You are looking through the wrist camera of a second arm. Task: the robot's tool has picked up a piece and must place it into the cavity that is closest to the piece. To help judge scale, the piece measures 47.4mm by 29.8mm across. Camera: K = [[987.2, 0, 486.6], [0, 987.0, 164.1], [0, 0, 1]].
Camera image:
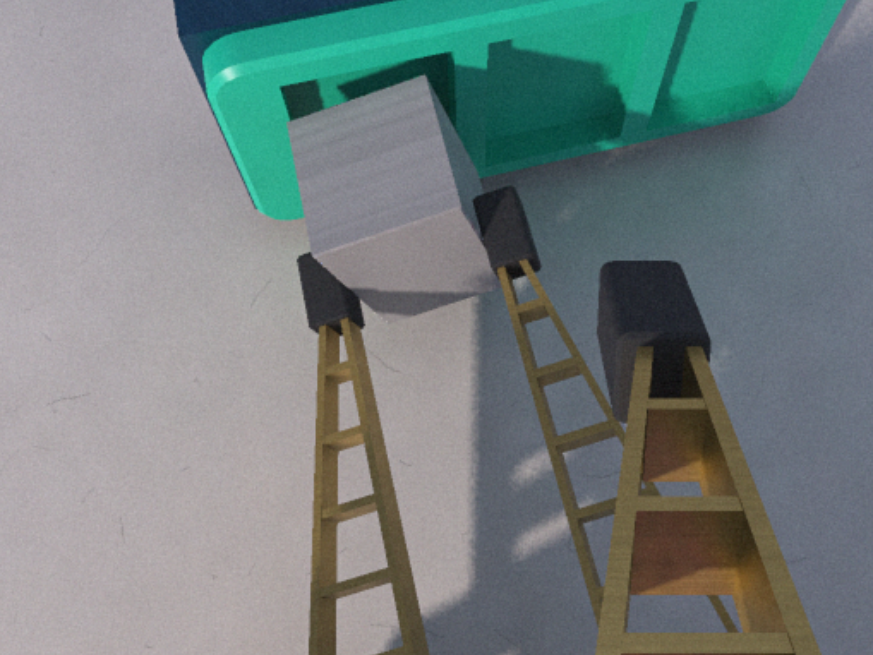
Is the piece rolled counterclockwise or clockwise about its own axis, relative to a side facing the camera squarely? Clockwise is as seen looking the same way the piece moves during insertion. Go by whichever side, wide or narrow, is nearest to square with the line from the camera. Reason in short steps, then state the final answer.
Across its leading end, its midline runs from [327, 169] to [453, 126]
Square to the camera, that would run from [324, 163] to [455, 132]
So it's rolled about 11° counterclockwise
Answer: Counterclockwise
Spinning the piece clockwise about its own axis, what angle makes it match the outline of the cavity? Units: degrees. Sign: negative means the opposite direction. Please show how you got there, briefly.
Across its leading end, its midline runs from [327, 169] to [453, 126]
Matched to the cavity, that would run from [323, 162] to [455, 133]
So it's rolled about 13° counterclockwise
Answer: 13
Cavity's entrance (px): [379, 135]
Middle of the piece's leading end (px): [390, 147]
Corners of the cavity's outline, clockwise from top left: [279, 86], [454, 50], [457, 173], [316, 204]
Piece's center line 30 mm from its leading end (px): [419, 269]
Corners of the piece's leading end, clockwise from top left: [286, 121], [424, 73], [476, 169], [361, 208]
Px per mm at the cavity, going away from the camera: 2.3
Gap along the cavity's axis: 3.6 mm
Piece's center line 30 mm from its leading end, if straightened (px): [419, 269]
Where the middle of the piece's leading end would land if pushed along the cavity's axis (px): [386, 134]
